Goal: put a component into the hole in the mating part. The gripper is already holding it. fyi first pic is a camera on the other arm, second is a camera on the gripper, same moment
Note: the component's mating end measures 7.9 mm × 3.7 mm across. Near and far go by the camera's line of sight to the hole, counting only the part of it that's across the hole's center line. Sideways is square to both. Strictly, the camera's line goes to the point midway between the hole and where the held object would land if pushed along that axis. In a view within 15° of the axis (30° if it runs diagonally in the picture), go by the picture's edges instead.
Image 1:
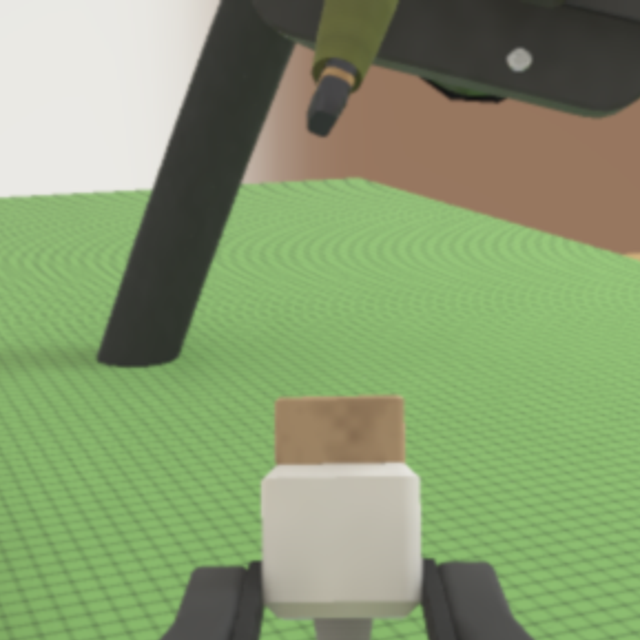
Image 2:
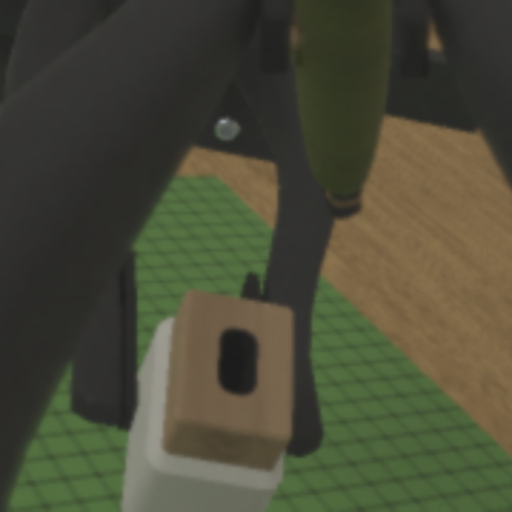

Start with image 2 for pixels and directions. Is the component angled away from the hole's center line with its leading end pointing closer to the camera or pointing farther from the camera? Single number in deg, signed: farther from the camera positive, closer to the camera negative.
13
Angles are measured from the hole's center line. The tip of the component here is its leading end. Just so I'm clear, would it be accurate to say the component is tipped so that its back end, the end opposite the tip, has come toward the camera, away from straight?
Yes
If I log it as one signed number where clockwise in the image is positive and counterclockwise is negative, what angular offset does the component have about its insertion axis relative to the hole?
-16°
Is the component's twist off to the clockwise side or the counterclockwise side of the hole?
counterclockwise
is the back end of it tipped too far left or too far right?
left
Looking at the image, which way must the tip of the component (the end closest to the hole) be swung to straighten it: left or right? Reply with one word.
left
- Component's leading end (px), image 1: (321, 124)
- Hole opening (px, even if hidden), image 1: (340, 411)
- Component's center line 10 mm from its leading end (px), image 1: (344, 51)
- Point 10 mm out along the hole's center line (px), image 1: (338, 326)
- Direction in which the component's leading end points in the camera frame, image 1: [-0.28, 0.94, -0.19]
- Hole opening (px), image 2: (238, 361)
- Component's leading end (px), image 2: (338, 195)
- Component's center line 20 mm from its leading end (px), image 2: (340, 87)
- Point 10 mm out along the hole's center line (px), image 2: (260, 315)
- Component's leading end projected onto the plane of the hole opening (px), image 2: (251, 368)
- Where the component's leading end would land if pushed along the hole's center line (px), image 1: (325, 412)
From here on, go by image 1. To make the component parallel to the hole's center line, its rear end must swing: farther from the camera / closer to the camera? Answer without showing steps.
Closer
